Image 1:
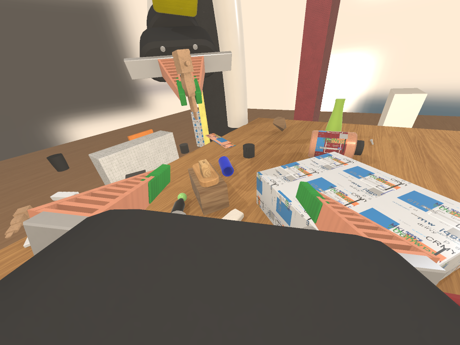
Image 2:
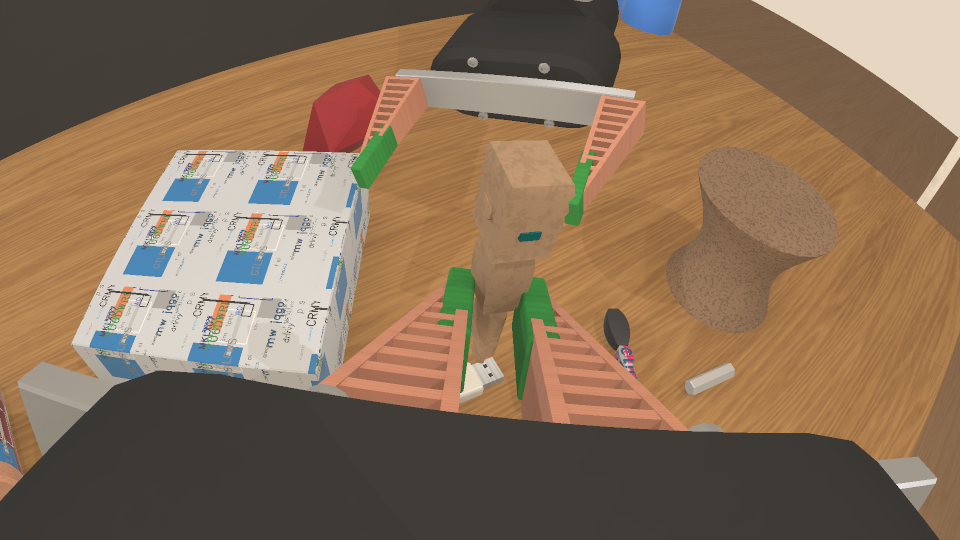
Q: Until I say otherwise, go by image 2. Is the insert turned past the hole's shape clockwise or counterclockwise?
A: counterclockwise
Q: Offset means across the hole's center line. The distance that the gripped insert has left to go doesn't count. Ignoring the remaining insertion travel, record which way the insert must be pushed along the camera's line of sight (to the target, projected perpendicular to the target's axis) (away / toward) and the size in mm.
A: Toward, 2.2 mm
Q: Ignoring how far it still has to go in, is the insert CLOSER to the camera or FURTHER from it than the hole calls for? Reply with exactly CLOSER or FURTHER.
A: FURTHER
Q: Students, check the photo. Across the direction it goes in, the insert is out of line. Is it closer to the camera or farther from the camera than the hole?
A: Farther
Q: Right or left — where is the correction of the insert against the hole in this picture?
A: Right
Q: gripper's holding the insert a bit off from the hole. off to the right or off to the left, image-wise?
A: to the left
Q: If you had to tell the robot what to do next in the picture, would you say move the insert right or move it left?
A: I'd say move it right.
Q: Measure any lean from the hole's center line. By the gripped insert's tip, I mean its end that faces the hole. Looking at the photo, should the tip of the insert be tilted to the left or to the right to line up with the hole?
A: To the right.
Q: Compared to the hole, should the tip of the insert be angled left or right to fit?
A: Right.
